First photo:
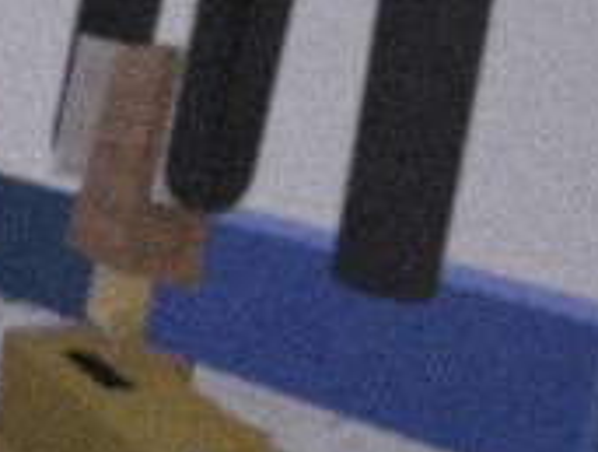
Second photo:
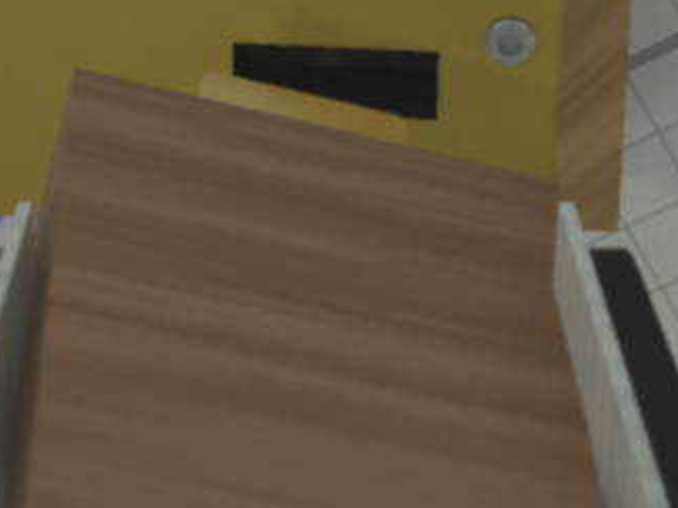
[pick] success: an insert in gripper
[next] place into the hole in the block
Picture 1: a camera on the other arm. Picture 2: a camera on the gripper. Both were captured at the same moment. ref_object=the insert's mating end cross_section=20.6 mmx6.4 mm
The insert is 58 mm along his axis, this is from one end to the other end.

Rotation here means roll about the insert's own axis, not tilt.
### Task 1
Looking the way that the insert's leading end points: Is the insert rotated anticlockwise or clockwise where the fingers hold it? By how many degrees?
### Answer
clockwise, 15 degrees
